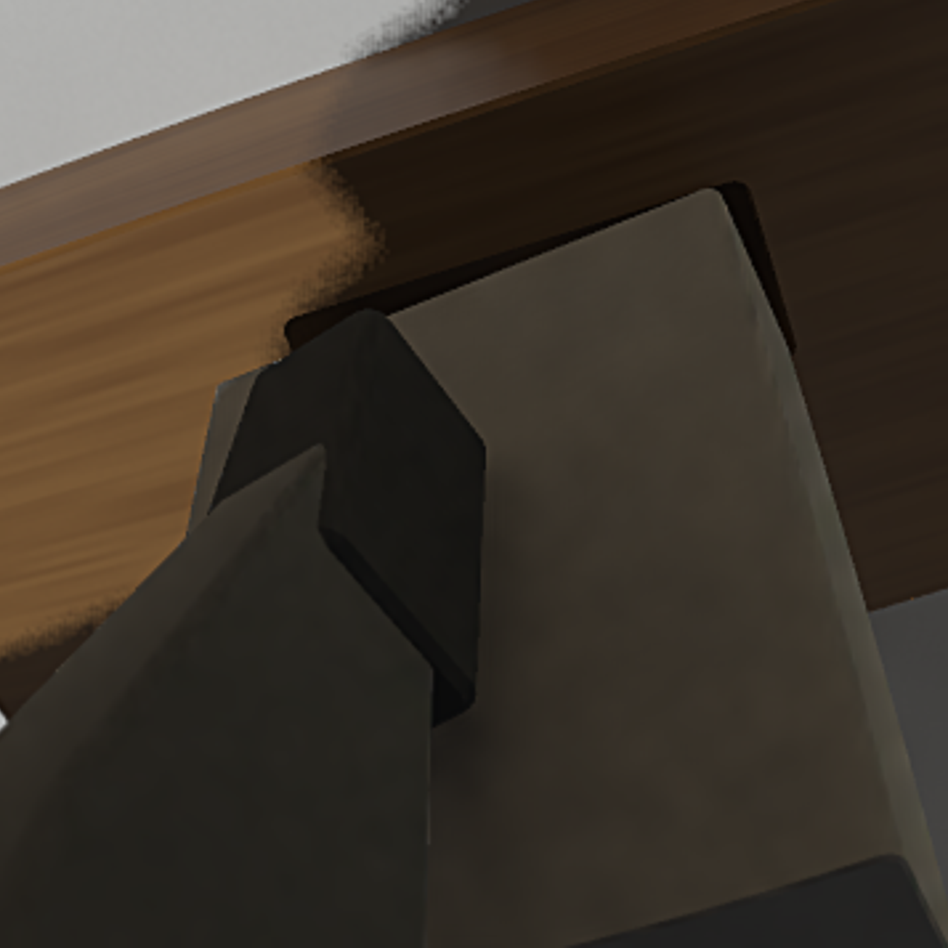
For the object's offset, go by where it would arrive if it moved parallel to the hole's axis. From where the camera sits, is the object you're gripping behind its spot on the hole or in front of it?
In front
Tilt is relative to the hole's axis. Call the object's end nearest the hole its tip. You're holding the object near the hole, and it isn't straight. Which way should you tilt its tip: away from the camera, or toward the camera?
away
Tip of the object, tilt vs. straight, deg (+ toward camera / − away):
9°
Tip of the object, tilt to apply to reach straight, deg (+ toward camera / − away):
-9°
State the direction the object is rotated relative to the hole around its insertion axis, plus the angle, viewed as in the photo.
counterclockwise, 5°
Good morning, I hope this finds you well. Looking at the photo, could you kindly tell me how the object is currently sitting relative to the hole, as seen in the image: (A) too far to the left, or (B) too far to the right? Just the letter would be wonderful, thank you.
A
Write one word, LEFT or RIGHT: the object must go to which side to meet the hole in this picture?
RIGHT
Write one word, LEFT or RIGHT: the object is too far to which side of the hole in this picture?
LEFT
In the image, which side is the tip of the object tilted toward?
Left
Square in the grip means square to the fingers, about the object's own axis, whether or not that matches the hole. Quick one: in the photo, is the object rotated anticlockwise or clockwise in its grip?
It's rotated clockwise in its grip.
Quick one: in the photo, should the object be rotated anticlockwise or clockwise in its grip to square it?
It should be rotated anticlockwise in its grip.
